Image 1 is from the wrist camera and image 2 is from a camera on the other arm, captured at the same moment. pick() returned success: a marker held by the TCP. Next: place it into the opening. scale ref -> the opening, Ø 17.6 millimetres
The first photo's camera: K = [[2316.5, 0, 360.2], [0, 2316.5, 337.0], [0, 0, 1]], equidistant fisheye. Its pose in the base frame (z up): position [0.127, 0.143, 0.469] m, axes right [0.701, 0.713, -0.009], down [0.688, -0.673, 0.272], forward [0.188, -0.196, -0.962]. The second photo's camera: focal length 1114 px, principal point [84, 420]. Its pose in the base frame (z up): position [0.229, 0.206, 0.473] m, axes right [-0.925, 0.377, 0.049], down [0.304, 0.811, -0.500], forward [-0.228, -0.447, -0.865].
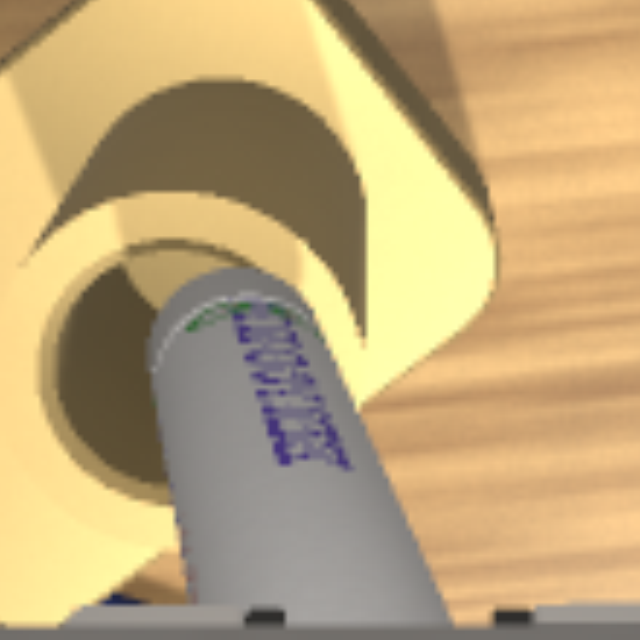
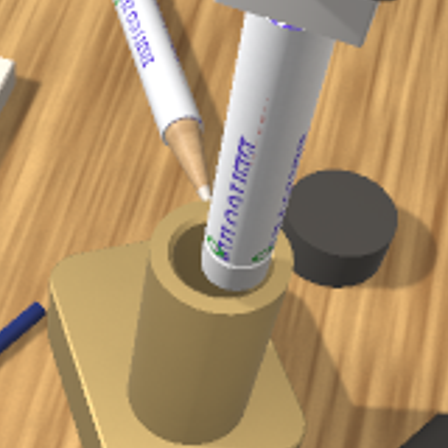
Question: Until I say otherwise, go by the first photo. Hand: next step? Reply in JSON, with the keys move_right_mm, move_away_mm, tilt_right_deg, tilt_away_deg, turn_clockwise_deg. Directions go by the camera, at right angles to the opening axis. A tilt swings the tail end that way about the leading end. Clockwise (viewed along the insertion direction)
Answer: {"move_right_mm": -3.5, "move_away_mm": 4.3, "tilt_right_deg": -8, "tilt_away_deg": 2, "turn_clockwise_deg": 0}
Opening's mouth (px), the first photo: [175, 375]
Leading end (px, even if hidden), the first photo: [234, 348]
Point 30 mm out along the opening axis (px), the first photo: [132, 523]
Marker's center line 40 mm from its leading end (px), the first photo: [298, 557]
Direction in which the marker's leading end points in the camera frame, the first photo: [-0.13, -0.27, 0.95]
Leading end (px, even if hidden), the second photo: [234, 263]
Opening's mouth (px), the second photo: [221, 255]
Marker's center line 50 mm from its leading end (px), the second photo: [279, 75]
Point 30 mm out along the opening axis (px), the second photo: [250, 136]
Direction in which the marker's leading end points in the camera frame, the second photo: [0.00, 0.38, 0.92]
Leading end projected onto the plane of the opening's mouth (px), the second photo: [230, 278]
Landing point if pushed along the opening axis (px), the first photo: [238, 331]
